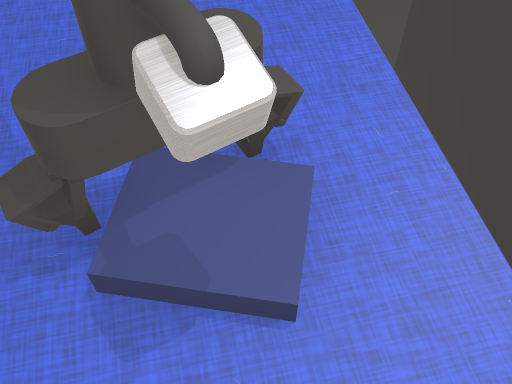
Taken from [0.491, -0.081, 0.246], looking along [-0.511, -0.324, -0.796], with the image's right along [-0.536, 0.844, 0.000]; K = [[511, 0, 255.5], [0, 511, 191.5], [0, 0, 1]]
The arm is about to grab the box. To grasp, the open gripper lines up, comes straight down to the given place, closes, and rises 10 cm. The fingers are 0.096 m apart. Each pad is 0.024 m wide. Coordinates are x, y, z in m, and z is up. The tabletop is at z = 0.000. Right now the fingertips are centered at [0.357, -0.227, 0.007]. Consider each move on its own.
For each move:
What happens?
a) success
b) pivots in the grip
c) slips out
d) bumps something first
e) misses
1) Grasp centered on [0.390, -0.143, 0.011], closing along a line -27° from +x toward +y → c
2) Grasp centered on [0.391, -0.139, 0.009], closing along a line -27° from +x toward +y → c
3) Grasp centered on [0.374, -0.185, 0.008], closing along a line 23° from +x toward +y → a
